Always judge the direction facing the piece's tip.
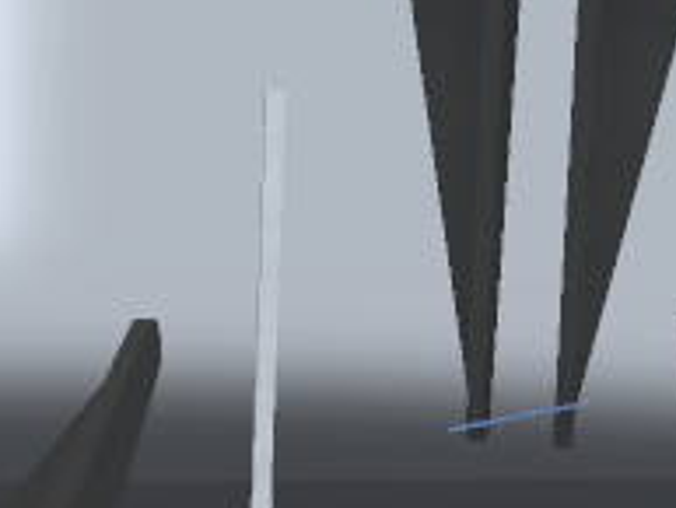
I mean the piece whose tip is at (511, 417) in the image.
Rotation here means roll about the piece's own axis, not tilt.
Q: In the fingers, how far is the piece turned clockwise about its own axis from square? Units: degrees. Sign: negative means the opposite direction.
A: -15
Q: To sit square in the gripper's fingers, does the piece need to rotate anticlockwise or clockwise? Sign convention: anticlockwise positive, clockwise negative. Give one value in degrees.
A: -15
